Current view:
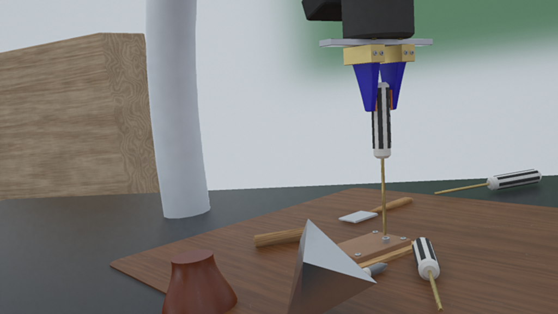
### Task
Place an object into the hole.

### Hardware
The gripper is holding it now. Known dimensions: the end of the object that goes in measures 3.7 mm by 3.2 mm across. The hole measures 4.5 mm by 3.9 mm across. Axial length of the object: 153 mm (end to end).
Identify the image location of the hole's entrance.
(385, 237)

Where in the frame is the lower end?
(384, 234)

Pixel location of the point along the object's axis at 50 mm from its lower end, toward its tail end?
(383, 185)

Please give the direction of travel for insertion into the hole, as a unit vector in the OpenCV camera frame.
[0.13, 0.98, 0.14]

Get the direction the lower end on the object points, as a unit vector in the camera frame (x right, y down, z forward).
[0.05, 0.99, 0.11]

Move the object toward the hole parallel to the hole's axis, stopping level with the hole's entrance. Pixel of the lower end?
(385, 237)

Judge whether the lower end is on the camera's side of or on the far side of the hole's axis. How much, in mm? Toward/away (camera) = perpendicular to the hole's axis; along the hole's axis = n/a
Unclear from this view: somewhere between 10.0 mm to the camera's side and 5.0 mm to the far side. A closer look or another angle would help.

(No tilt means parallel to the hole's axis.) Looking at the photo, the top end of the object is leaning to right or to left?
right

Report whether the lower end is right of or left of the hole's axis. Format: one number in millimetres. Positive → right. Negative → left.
-0.4
